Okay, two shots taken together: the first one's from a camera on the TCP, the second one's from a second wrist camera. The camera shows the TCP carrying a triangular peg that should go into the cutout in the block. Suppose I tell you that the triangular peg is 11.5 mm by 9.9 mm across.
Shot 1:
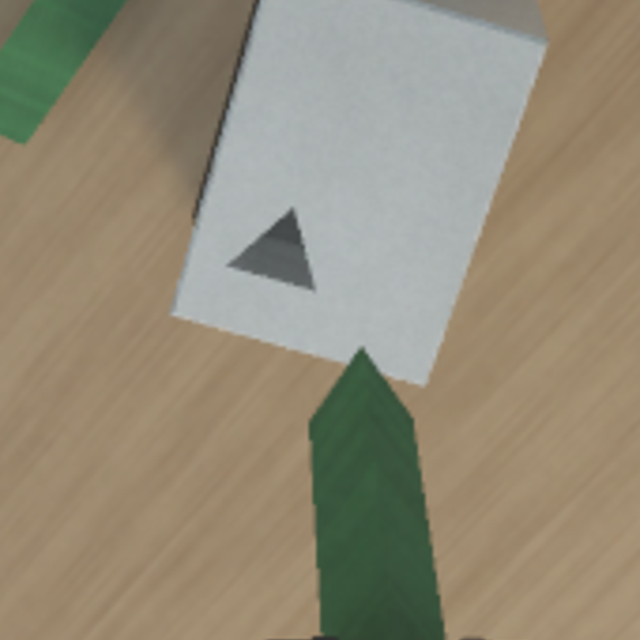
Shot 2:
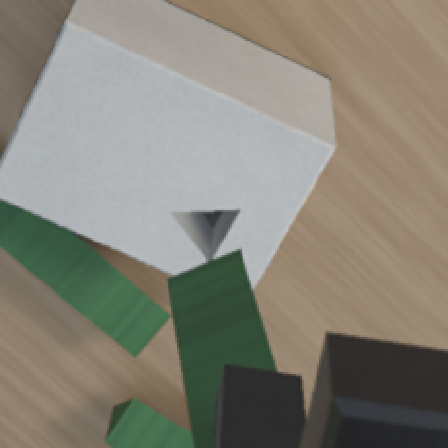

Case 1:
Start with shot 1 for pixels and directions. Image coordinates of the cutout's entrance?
[278, 255]
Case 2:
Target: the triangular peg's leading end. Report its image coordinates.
[361, 395]
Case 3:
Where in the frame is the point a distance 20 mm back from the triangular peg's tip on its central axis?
[374, 518]
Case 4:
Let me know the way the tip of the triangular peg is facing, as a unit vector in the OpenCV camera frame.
[-0.08, -0.49, 0.87]
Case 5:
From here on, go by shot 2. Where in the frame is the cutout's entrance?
[207, 229]
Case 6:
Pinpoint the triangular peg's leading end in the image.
[211, 282]
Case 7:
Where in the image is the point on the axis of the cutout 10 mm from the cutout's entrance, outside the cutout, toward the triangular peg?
[203, 258]
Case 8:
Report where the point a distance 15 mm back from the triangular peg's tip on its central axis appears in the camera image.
[224, 334]
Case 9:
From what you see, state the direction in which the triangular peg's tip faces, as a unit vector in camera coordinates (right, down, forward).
[-0.13, -0.30, 0.94]
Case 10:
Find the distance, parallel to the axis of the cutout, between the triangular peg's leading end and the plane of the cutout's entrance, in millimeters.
36.1 mm
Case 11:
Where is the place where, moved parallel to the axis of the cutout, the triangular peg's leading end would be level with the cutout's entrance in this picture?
[222, 171]
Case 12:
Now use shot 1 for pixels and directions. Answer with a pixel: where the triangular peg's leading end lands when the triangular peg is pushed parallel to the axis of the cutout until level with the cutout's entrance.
[367, 261]
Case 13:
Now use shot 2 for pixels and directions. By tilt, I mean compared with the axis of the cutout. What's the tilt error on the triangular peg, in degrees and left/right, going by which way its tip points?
9° left
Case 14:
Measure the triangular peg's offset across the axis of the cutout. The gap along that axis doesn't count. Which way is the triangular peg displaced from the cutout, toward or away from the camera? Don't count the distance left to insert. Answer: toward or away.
toward
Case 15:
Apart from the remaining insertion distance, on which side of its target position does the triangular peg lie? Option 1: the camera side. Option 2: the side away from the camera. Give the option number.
1
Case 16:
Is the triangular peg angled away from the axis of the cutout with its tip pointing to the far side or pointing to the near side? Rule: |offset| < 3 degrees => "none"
far side
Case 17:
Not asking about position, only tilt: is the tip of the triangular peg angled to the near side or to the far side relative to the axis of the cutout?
far side
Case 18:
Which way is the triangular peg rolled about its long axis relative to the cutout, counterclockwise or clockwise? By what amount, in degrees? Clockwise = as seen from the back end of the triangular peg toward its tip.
17 degrees counterclockwise
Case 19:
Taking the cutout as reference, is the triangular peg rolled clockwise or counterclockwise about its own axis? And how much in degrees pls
17 degrees counterclockwise
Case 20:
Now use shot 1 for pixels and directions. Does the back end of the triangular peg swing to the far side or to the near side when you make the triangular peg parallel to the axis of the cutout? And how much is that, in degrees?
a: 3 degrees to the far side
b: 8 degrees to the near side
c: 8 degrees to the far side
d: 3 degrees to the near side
b
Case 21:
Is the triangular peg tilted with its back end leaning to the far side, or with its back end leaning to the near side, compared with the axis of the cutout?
far side
